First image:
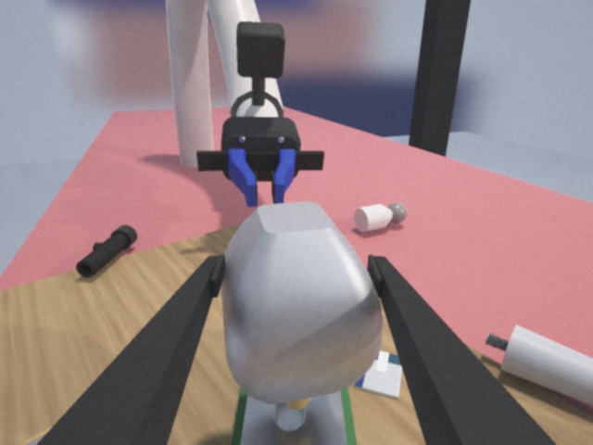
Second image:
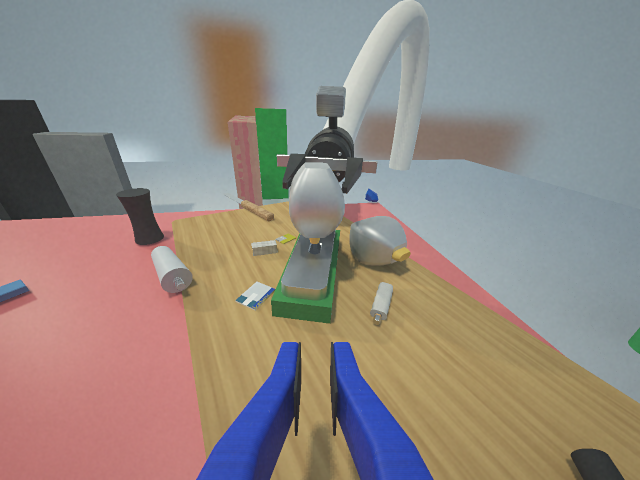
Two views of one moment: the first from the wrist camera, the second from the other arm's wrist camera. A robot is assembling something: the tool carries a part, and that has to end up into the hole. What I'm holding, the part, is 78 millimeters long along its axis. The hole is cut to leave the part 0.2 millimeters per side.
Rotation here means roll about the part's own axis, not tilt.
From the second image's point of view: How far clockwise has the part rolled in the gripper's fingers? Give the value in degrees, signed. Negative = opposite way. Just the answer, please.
-12
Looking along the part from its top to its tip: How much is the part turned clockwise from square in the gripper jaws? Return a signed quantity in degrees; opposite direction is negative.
-12
